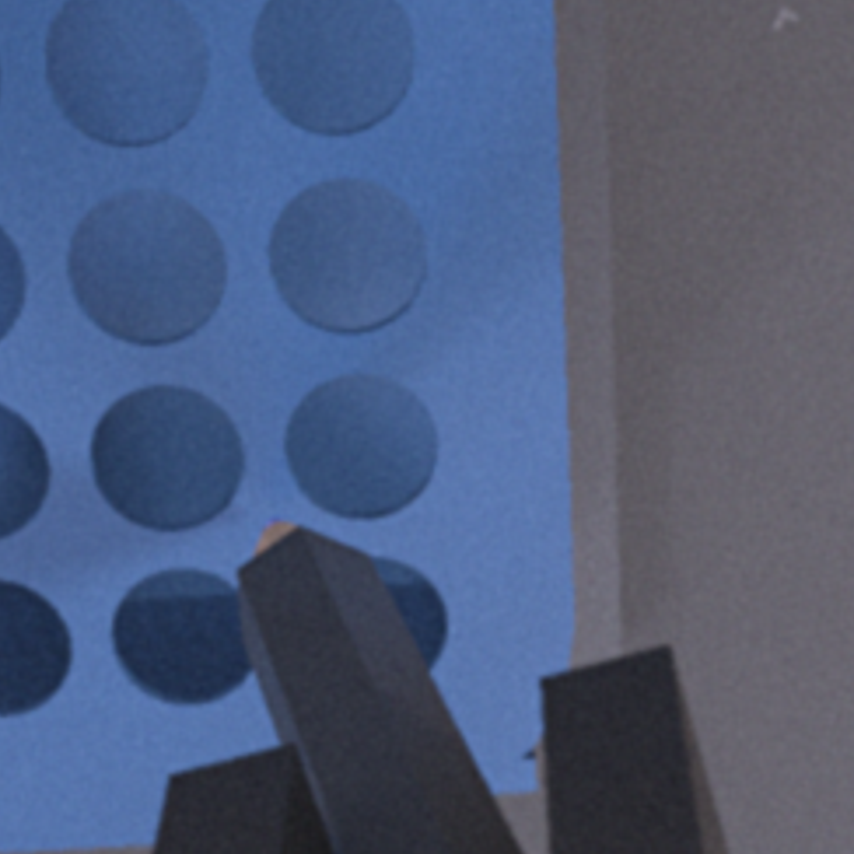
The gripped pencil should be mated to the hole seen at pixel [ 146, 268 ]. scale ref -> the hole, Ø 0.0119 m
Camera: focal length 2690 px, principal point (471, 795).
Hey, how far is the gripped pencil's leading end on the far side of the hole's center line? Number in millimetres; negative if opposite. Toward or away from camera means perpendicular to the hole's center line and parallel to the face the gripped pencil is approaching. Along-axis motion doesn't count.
17
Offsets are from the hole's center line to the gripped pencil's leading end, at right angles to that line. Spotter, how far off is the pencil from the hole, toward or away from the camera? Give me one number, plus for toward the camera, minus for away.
-17 mm
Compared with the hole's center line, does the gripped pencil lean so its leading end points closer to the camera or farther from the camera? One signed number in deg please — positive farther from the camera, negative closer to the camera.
4
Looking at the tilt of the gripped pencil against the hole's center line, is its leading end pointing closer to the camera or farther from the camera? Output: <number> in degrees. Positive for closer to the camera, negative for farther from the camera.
-4
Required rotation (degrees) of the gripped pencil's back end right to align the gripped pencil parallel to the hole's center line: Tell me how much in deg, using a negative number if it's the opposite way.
-9
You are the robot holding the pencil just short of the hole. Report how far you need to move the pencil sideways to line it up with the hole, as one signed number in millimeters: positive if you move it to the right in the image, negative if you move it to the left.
-12 mm
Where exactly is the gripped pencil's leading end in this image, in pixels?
(274, 524)
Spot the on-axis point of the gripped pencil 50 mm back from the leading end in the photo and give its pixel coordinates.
(387, 785)
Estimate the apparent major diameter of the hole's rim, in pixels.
163 px
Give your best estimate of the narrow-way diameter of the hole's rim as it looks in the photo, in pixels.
154 px
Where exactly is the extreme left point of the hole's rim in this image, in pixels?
(67, 254)
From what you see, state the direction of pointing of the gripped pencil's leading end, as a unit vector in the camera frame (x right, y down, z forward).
[-0.20, -0.40, 0.89]
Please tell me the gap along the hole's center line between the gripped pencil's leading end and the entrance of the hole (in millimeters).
3 mm
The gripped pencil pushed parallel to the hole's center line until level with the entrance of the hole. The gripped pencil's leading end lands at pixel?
(275, 510)
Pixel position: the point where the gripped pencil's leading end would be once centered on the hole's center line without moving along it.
(143, 280)
